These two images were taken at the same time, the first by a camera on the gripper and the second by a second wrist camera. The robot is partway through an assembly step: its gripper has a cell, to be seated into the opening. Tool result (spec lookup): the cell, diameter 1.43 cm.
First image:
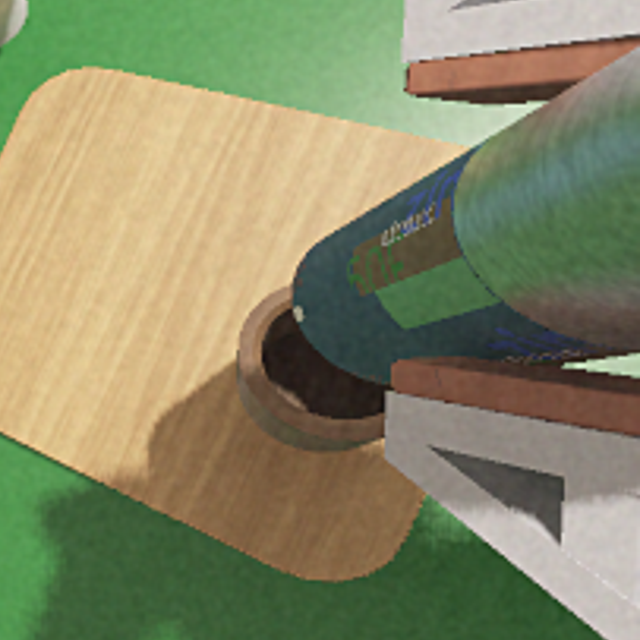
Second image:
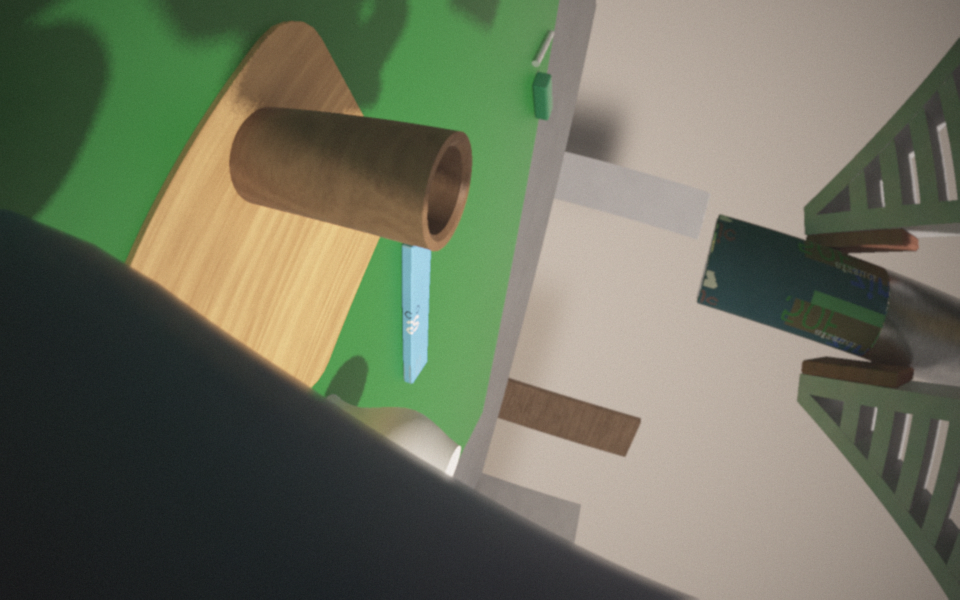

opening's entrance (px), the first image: [336, 357]
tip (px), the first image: [389, 303]
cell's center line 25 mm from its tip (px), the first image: [573, 237]
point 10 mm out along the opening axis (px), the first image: [344, 346]
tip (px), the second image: [706, 258]
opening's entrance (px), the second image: [449, 191]
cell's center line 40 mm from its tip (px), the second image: [923, 331]
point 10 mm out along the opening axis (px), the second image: [507, 205]
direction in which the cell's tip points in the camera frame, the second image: [-0.86, -0.28, 0.43]
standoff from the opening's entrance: 42.5 mm
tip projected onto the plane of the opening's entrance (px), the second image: [449, 187]
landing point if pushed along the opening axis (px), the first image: [341, 361]

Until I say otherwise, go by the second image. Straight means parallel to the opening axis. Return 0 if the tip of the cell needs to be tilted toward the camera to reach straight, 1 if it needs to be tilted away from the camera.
0

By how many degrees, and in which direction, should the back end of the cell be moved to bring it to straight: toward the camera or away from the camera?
13°, away from the camera

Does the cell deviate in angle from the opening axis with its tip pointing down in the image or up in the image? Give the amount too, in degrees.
down, 1°

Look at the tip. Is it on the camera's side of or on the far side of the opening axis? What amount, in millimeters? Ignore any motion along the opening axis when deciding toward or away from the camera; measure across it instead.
camera's side, 0.5 mm

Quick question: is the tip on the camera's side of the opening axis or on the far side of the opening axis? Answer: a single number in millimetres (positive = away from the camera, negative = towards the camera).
-0.5
